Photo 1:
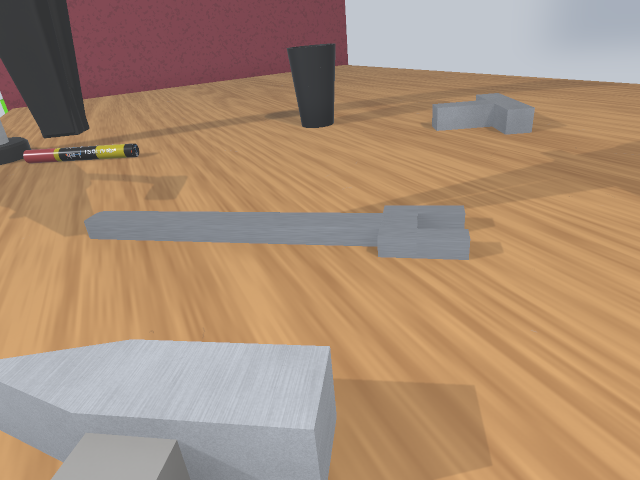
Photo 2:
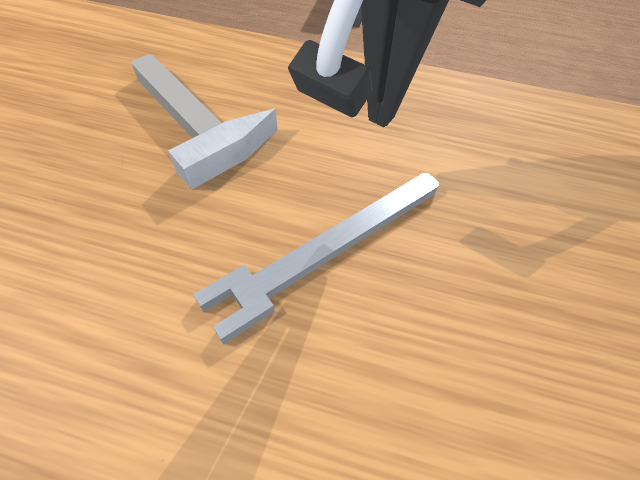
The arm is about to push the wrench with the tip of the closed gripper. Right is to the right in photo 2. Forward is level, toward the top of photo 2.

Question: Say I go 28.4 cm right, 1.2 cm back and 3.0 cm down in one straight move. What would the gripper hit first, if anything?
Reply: Nothing
